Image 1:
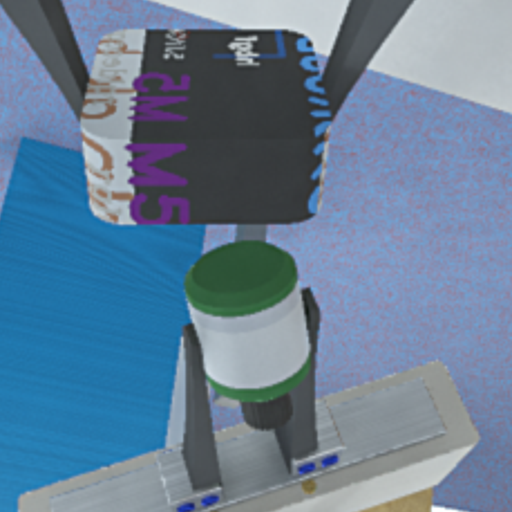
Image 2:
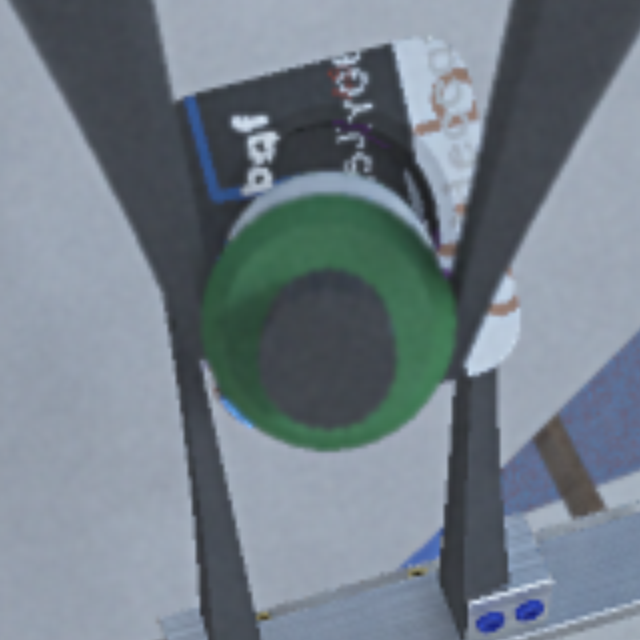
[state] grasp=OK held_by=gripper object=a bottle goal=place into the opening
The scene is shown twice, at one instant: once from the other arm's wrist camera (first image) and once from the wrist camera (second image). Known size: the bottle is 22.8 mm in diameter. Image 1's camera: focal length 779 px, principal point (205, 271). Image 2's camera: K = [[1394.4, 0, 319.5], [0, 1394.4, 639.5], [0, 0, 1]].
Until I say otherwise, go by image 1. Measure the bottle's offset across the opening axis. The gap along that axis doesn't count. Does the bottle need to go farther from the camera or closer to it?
Farther from the camera, by 4.8 mm.
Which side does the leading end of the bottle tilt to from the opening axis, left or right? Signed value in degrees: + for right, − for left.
-11.3
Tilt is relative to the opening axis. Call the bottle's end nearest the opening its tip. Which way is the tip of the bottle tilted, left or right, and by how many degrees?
Left, 11.3 degrees
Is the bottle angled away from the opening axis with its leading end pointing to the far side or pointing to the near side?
far side
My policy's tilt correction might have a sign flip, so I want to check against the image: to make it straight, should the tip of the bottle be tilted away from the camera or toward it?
The tip should be tilted toward the camera.
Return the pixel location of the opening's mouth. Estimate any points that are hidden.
(206, 155)
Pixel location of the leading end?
(237, 265)
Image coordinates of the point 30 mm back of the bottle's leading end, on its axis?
(261, 380)
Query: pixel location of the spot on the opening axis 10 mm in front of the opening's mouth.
(206, 200)
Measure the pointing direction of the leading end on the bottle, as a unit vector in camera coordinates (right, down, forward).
[-0.19, -0.83, -0.53]
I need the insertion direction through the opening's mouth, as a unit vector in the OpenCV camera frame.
[0.00, -0.76, -0.65]
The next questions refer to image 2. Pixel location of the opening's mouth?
(340, 230)
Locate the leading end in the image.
(328, 281)
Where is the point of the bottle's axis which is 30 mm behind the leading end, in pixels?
(328, 338)
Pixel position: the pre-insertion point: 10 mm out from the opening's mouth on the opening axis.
(354, 225)
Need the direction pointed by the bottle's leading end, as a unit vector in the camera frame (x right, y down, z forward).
[0.01, -0.40, 0.92]
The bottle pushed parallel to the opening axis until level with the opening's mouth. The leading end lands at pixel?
(301, 284)
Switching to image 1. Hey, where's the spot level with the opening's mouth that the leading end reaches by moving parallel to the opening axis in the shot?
(241, 170)
